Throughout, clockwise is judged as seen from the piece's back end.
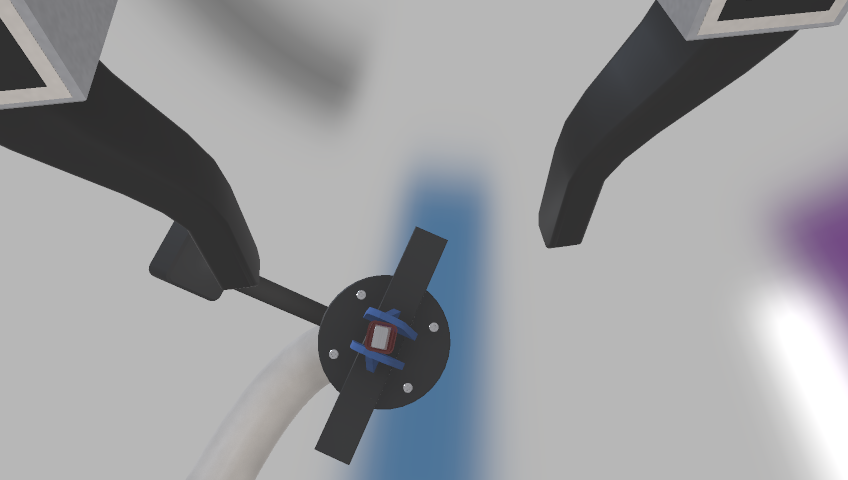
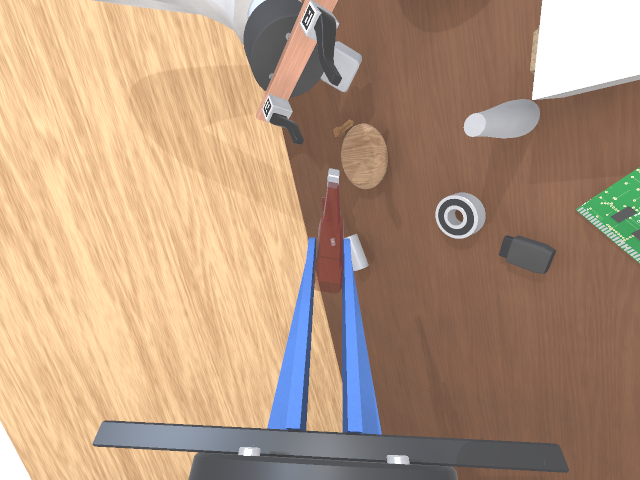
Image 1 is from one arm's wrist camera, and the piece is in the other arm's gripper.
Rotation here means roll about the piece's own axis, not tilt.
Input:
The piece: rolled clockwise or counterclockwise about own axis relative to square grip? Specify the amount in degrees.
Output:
12° clockwise
